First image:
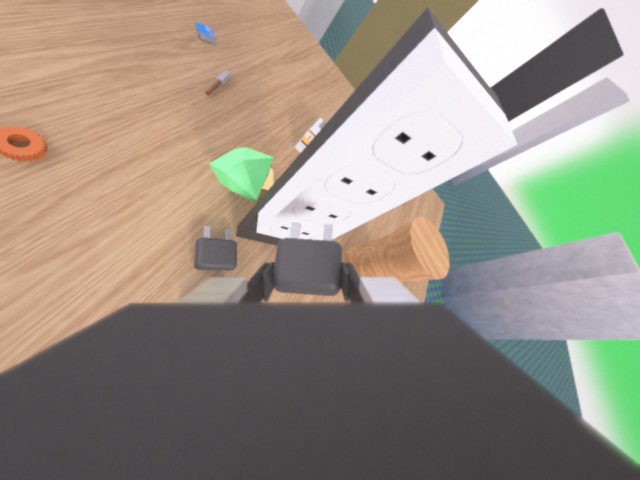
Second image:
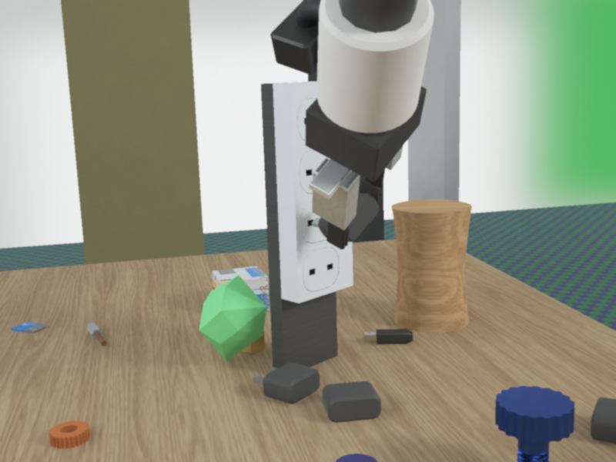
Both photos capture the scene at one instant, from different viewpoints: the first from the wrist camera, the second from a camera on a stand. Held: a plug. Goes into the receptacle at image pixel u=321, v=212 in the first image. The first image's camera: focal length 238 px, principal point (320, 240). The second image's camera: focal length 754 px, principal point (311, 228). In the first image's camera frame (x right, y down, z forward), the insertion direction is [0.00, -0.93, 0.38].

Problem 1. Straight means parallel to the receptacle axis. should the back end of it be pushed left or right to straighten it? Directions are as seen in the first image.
right
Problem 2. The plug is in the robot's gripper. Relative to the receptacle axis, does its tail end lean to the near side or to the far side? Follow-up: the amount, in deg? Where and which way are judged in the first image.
5.5° to the near side
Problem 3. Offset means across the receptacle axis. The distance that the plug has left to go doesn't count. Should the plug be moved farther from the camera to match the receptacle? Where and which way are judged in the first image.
Yes
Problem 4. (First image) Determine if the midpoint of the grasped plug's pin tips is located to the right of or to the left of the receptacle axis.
left
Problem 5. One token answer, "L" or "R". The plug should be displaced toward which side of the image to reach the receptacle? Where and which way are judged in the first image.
R
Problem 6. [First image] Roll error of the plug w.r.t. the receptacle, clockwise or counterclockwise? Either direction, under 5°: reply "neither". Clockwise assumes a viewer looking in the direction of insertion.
counterclockwise
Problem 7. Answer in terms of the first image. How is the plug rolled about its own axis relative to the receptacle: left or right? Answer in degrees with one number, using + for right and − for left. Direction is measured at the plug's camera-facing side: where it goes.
-34.4
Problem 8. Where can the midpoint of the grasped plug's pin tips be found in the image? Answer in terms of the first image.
(312, 224)
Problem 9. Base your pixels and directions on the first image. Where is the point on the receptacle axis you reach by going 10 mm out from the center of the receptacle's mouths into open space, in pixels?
(322, 224)
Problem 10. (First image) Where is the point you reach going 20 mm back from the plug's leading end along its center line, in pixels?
(309, 250)
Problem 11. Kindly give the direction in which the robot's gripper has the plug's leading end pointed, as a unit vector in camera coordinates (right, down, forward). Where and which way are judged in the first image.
[0.07, -0.88, 0.47]
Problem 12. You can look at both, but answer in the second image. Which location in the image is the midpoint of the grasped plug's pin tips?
(322, 213)
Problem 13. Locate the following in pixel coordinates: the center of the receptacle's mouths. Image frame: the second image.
(319, 220)
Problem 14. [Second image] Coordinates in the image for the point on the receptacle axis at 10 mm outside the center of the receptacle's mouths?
(328, 222)
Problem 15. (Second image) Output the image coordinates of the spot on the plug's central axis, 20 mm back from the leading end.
(339, 215)
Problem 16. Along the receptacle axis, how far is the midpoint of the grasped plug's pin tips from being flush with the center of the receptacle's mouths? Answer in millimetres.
19 mm
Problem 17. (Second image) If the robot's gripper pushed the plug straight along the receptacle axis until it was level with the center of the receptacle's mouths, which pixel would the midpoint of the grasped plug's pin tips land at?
(305, 210)
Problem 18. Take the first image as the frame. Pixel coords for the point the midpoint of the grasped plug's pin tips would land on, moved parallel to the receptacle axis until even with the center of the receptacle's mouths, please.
(312, 199)
